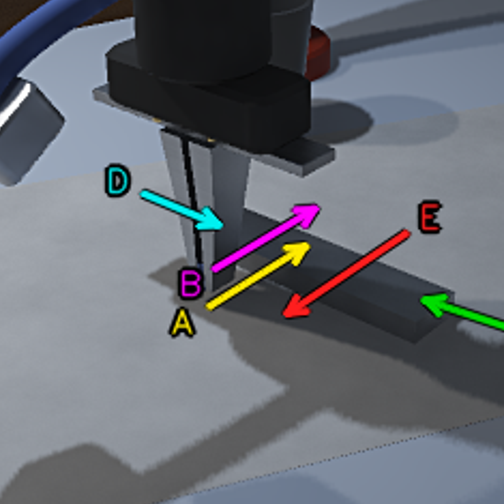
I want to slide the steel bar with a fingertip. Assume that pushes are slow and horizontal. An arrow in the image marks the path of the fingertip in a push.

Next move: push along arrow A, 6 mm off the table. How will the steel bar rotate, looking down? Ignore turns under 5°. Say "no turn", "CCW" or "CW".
CW

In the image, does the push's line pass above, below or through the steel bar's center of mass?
Above it

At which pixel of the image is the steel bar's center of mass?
[314, 267]

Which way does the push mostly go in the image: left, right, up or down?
right

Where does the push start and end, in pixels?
From [209, 306] to [305, 246]
